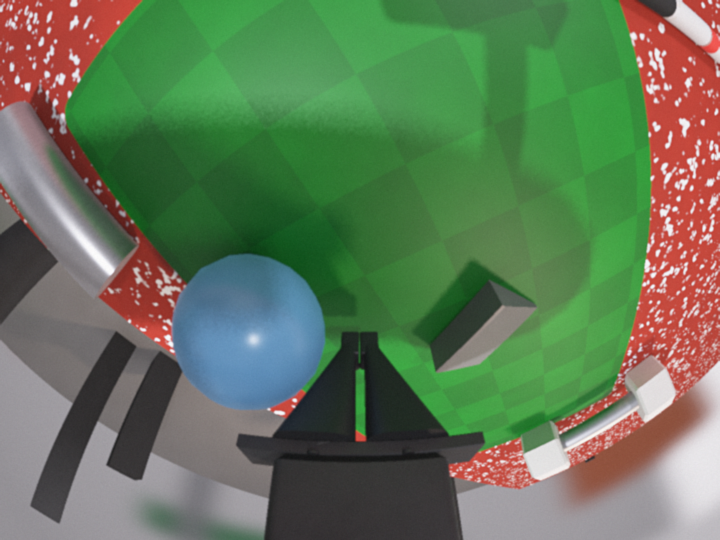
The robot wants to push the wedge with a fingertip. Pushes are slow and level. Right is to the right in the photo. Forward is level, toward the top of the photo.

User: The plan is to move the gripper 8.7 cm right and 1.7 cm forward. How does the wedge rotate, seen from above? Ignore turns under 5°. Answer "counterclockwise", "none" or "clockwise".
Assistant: clockwise

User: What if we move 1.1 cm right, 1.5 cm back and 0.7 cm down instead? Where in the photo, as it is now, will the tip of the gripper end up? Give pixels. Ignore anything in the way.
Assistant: [379, 349]
